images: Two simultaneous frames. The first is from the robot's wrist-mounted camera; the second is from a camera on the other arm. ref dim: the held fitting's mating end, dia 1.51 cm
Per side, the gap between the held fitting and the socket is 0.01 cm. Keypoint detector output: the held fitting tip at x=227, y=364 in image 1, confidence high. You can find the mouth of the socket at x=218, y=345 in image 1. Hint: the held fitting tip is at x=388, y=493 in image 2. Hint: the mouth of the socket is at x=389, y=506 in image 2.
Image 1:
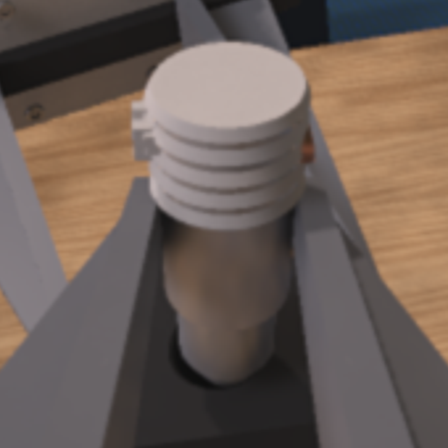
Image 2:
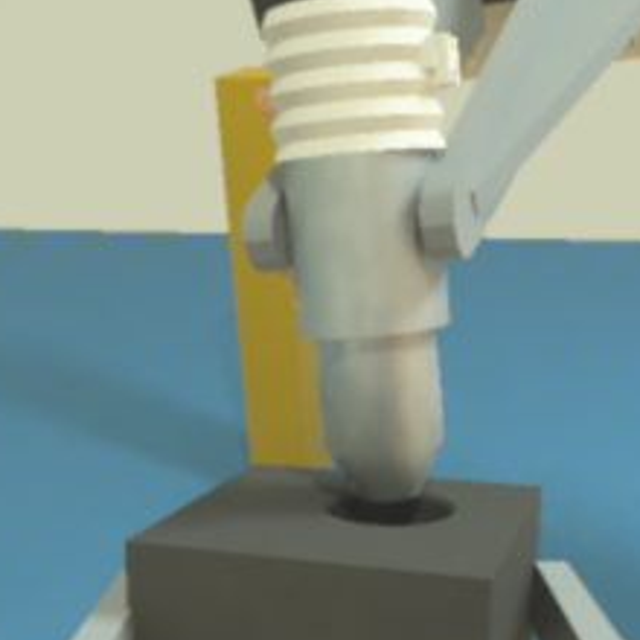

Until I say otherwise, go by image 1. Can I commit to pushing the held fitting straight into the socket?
Not yet. Swing the held fitting's back end 6° to the left, pivoting on its leading end. Shift the held fitting 1 mm to the left and 4 mm away from the viewer. Then push it straight in.
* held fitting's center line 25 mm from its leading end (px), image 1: x=227, y=262
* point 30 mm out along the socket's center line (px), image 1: x=197, y=225
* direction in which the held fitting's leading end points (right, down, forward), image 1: [-0.03, 0.78, 0.63]
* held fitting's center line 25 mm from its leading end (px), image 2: x=371, y=297
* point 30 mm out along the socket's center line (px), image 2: x=393, y=262
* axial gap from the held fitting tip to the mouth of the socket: 1 mm
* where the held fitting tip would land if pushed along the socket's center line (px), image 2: x=388, y=497
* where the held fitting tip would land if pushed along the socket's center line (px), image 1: x=227, y=366

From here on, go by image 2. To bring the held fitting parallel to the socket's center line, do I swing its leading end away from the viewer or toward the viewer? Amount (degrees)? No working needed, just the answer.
away, 1°

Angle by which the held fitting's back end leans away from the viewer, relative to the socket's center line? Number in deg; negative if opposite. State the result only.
1
